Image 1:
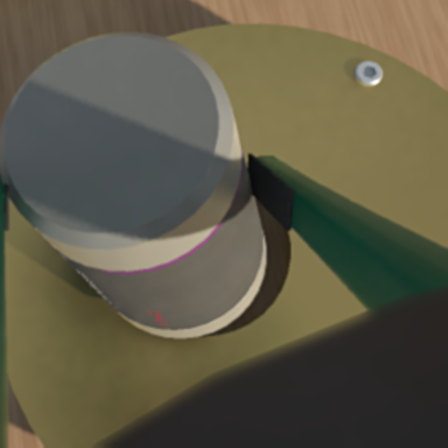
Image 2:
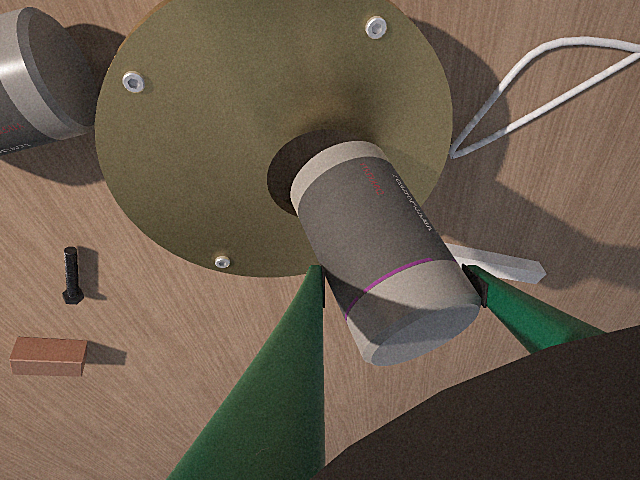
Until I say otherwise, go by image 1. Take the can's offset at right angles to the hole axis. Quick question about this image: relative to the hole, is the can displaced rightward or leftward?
It's displaced leftward.

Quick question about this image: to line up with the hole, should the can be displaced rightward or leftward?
It should be displaced rightward.

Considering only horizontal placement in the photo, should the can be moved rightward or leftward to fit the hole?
It should be moved rightward.

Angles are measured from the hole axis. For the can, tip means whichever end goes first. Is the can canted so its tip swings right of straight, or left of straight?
Right

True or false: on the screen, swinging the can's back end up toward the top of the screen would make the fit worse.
True

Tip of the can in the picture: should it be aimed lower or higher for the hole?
higher

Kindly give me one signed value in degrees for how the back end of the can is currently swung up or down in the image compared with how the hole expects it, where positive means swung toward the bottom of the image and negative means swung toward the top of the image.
-9°

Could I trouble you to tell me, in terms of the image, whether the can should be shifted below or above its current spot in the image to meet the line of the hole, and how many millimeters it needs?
Above, 3.8 mm

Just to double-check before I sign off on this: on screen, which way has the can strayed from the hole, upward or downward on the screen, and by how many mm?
Downward, 3.8 mm

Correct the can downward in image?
No
